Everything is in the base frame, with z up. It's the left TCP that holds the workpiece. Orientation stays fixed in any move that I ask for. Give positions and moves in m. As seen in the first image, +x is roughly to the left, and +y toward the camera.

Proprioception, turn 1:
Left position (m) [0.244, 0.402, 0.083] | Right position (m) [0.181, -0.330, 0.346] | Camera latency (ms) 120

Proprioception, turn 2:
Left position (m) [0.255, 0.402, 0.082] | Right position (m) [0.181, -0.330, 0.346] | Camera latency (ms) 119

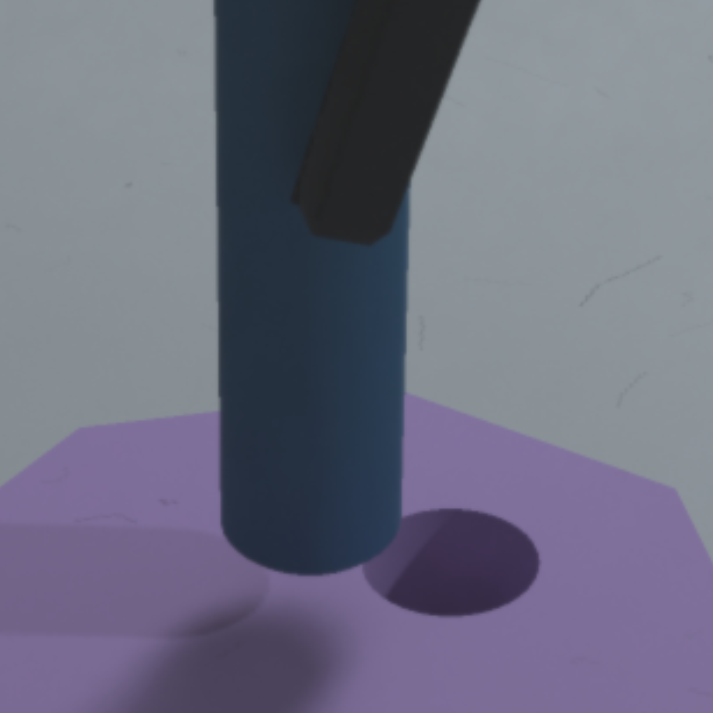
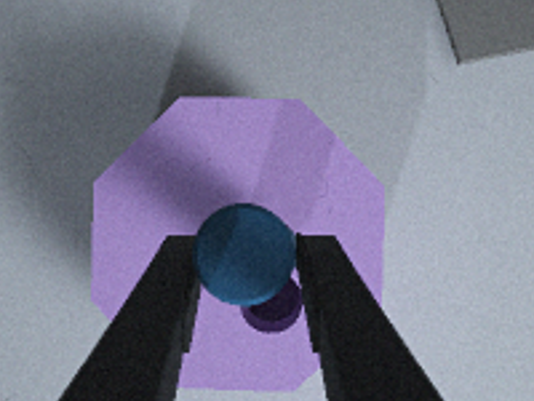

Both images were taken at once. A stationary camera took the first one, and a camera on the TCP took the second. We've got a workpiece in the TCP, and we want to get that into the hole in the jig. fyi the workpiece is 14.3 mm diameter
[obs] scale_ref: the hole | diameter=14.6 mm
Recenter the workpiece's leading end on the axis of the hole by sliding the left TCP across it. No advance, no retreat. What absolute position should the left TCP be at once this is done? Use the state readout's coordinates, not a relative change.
[0.244, 0.398, 0.082]
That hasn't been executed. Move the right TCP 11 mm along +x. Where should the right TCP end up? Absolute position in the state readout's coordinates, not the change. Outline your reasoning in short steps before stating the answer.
Now at [0.181, -0.330, 0.346]
Move by [0.011, 0.000, 0.000]
x: 0.181 + 0.011 = 0.192
y: -0.330 + 0.000 = -0.330
z: 0.346 + 0.000 = 0.346
Final answer: [0.192, -0.330, 0.346]
